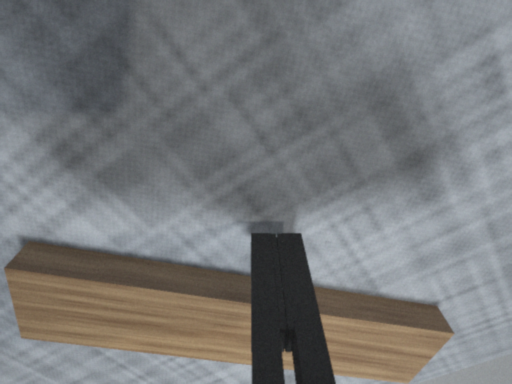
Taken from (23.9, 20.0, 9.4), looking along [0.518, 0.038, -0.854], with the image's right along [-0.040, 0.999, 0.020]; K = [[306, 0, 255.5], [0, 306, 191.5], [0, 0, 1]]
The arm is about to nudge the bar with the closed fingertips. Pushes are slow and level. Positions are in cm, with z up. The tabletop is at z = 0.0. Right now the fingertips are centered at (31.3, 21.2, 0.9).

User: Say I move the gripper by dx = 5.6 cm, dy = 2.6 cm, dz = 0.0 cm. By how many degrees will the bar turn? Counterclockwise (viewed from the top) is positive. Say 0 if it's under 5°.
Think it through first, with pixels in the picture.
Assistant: The push goes from (275, 244) to (322, 338).
In the picture, it goes mostly down.
The center of mass is at (241, 321).
The push's line passes right of the center of mass.
Pushing down, right of the center of mass, turns it clockwise.
Answer: -17

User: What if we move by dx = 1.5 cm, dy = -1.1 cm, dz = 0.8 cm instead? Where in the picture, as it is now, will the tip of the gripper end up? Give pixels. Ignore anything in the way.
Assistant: (245, 289)

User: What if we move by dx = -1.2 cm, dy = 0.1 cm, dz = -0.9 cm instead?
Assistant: (278, 204)
